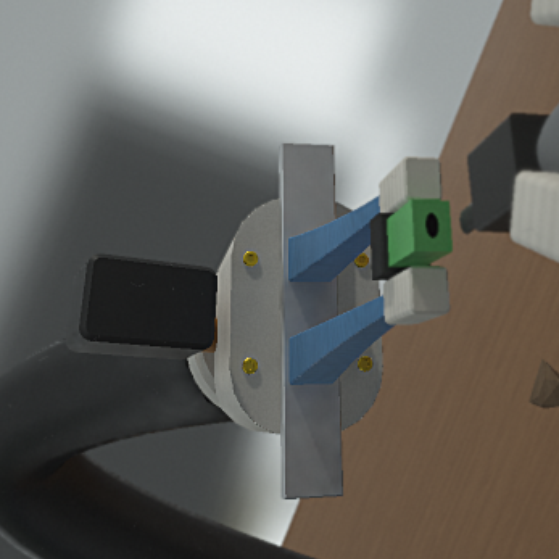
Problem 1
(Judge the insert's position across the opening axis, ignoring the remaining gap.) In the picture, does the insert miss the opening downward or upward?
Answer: It misses downward in the picture.
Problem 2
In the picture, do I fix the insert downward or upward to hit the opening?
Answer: Fix it upward in the picture.
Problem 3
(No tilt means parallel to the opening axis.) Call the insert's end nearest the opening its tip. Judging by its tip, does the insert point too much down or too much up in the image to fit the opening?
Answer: down
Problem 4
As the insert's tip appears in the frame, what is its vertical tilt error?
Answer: Tip tilted down
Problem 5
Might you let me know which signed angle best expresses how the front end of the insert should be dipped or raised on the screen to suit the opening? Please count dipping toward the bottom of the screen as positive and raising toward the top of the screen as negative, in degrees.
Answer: -3.8°
